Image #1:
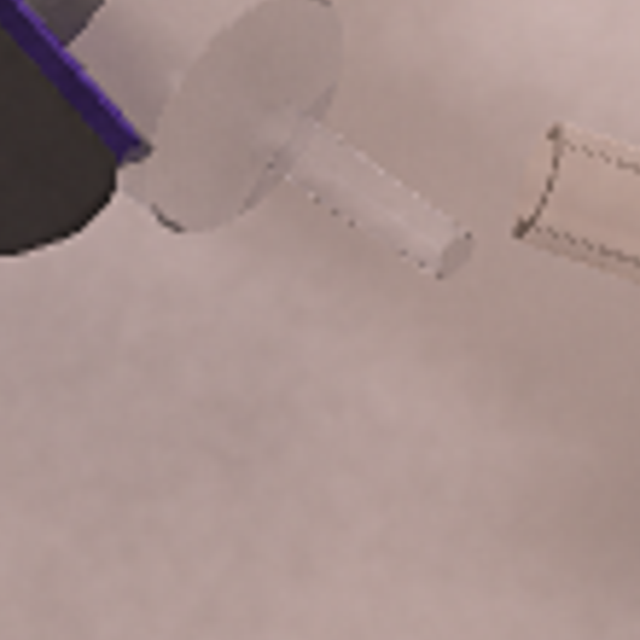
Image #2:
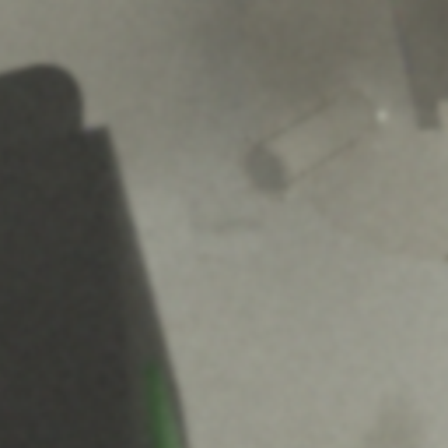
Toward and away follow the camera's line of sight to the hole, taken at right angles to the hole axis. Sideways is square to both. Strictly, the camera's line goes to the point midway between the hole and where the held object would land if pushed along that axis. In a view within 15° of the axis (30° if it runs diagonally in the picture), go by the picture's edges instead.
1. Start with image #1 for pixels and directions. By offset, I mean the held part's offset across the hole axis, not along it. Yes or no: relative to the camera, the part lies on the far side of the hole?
No

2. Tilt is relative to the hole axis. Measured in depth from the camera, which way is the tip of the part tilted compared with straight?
Toward the camera

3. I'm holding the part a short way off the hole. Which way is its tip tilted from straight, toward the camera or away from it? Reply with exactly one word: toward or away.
toward

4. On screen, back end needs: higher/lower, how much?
Lower, 13°

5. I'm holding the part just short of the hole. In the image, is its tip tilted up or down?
Down

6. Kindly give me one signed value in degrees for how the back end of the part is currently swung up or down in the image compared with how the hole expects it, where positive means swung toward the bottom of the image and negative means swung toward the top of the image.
-13°

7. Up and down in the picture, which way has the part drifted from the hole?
Down

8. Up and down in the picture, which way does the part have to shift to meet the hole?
Up

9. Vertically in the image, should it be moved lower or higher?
Higher
